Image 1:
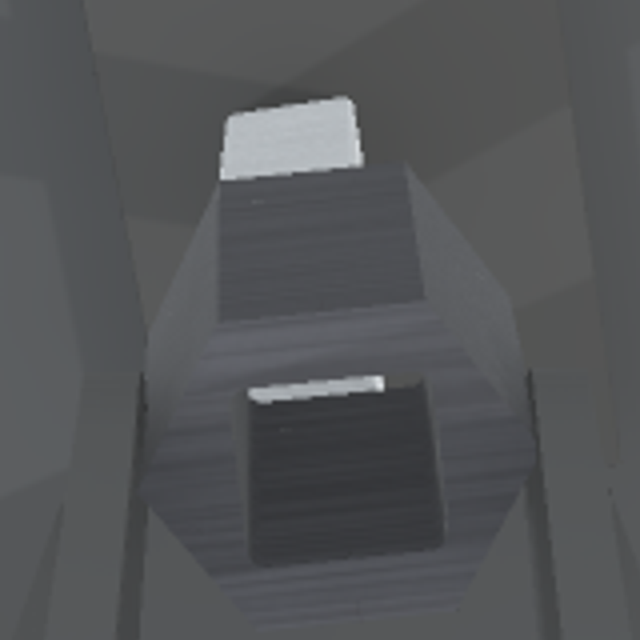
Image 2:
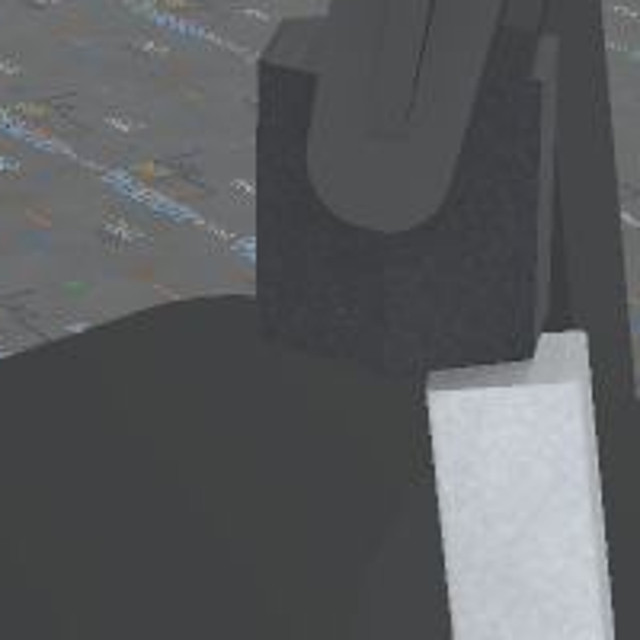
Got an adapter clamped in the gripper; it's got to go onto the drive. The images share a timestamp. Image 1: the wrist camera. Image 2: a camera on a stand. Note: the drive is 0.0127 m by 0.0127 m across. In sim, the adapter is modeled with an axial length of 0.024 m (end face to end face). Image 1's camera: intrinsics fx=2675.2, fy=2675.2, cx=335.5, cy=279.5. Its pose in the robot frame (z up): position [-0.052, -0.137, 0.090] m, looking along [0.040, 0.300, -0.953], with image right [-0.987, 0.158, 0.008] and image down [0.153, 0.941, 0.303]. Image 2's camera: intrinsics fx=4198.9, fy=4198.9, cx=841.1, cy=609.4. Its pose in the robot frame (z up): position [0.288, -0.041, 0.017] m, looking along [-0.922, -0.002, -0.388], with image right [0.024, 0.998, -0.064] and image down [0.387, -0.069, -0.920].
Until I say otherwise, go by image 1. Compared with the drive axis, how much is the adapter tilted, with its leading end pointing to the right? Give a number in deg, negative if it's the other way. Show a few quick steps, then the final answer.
Leading end at (328, 313)
20 mm back along its center line: (337, 444)
If it were straight, that would be at (330, 410)
The difference has a component of 7.8 px to the right
At about 15.29 px/mm, that's 7.8 / 15.29 = 0.5 mm
Its tail end leans asin(0.5 / 20) = 1° that way, so its leading end points to the left
Answer: -1
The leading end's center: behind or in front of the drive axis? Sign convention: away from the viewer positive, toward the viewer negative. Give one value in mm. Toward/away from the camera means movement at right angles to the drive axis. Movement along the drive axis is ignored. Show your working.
Image 1: leading end at (328, 313), drive at (294, 420)
Image 2: leading end at (404, 326), drive at (507, 360)
Let g be the gap along the axis, d the offset away from image 1's camera, and s the offset to the right in image 1
s ≈ 2.5 mm
In image 1 it looks -7.7 mm out along the axis: 0.35 g + 0.94 d - 0.02 s = -7.7
In image 2 it looks 3.7 mm out along the axis: 0.95 g - 0.08 d + 0.32 s = 3.7
Solving: g = 2.3 mm, d = -9.0 mm
Answer: -9.0
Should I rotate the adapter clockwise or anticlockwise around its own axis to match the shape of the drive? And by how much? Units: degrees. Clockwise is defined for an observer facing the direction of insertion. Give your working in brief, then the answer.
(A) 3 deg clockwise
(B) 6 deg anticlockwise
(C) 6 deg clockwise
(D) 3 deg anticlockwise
Across its leading end, its midline runs from (159, 331) to (497, 295)
Matched to the drive, that would run from (160, 340) to (496, 287)
So it's rolled about 3° clockwise
Answer: D
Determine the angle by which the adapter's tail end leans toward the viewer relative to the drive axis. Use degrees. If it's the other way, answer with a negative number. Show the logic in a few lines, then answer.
Leading end at (328, 313)
20 mm back along its center line: (337, 444)
If it were straight, that would be at (330, 410)
The difference has a component of 34.7 px away from the viewer
At about 14.32 px/mm, that's 34.7 / 14.32 = 2.4 mm
Its tail end leans asin(2.4 / 20) = 7° that way, so its leading end points toward the viewer
Answer: -7
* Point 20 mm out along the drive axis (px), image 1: (292, 525)
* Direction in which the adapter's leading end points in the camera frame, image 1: [-0.03, -0.42, 0.91]
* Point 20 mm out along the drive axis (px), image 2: (483, 126)
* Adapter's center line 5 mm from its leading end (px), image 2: (405, 268)
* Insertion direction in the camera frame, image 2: [0.06, 0.92, 0.39]
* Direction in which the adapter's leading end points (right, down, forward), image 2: [-0.06, 0.92, 0.38]
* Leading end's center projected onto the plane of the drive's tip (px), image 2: (407, 352)
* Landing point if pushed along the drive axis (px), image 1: (328, 304)
